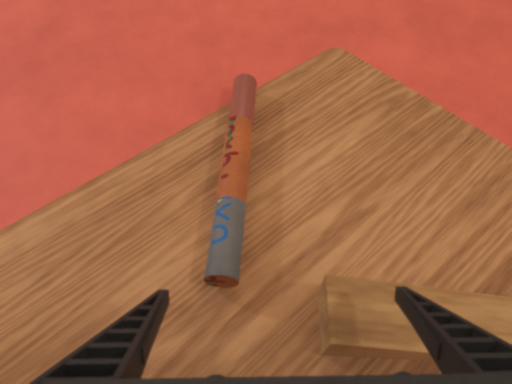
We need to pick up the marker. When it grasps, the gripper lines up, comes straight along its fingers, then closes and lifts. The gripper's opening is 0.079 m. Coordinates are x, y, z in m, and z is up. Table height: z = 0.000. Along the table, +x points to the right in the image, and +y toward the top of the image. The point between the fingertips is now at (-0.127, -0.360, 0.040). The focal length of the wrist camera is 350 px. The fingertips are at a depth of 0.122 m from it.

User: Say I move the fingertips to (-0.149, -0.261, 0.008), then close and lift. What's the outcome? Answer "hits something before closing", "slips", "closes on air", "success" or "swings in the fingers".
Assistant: success
